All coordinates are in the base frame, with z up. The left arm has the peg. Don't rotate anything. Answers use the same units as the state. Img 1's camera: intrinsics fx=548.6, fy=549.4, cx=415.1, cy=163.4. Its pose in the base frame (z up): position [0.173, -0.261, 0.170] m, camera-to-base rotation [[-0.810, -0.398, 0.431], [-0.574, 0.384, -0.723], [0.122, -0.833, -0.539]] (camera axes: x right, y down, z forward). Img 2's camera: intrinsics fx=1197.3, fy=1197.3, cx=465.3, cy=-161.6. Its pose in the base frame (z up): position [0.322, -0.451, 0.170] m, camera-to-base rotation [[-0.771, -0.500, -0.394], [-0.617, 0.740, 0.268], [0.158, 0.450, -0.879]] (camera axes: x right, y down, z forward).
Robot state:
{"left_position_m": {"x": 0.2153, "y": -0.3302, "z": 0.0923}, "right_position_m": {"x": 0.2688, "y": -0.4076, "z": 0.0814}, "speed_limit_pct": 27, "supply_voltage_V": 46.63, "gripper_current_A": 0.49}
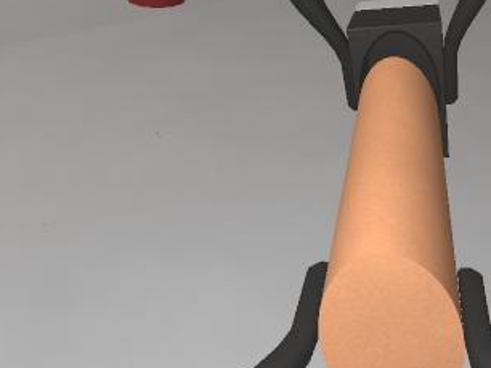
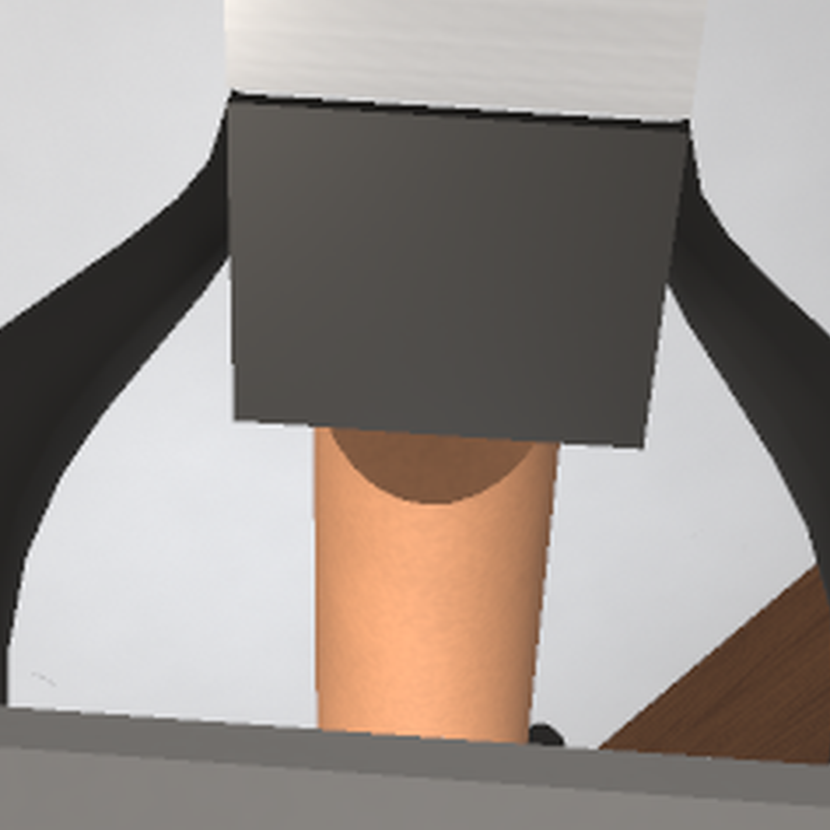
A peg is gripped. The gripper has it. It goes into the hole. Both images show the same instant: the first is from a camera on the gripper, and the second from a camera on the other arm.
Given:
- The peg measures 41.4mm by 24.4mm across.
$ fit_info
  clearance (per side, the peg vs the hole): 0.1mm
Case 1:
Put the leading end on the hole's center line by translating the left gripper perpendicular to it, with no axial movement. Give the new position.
{"x": 0.2158, "y": -0.3302, "z": 0.0955}
